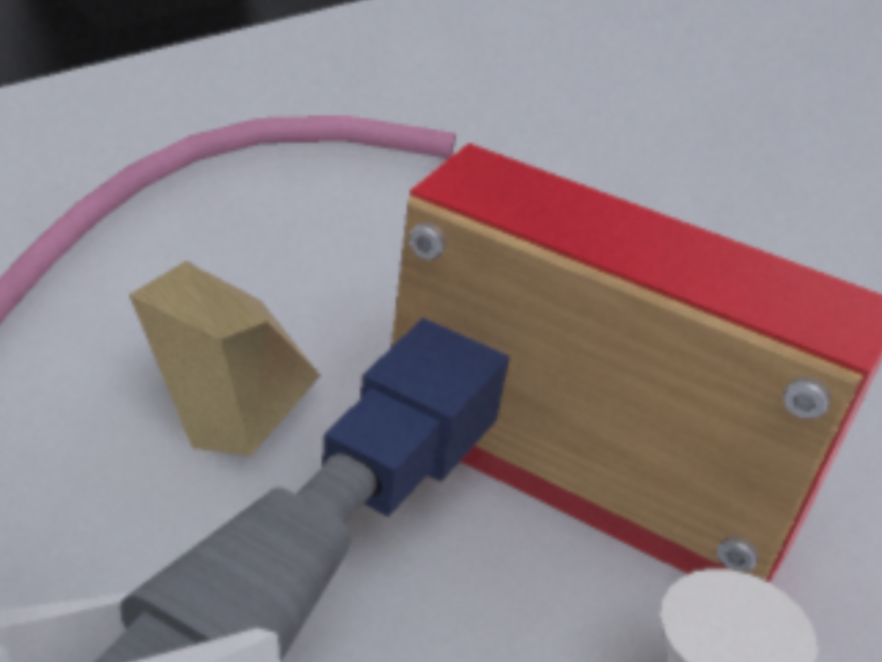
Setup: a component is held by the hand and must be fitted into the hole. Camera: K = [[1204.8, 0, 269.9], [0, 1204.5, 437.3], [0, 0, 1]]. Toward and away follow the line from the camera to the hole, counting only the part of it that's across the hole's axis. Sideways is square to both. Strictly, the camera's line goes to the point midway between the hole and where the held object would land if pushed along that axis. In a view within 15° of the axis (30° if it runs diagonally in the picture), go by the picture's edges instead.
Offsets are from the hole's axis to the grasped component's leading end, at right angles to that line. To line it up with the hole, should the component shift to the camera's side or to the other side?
the other side
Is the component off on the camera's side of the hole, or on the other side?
the camera's side
